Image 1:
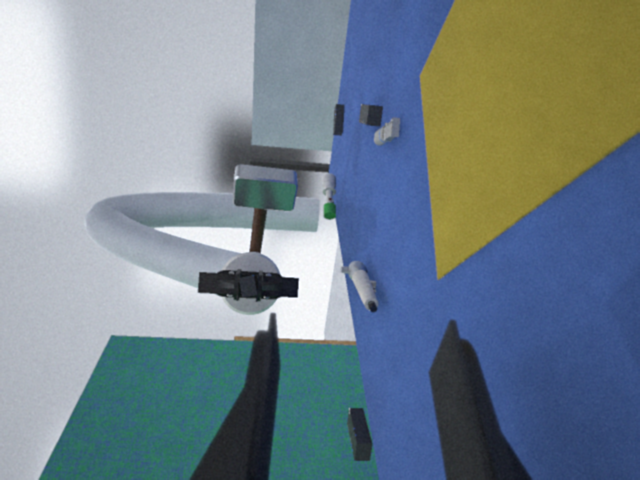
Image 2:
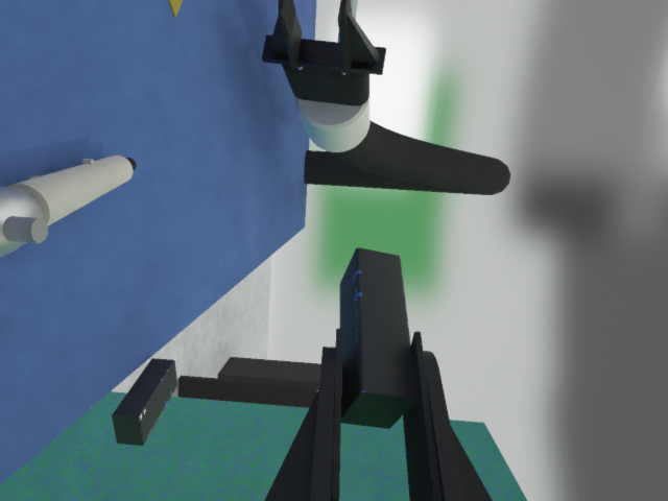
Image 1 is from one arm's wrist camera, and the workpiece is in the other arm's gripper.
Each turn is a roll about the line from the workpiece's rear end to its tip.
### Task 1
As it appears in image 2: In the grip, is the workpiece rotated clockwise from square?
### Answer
Yes
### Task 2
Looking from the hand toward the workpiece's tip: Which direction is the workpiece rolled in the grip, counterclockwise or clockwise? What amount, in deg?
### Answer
14° clockwise
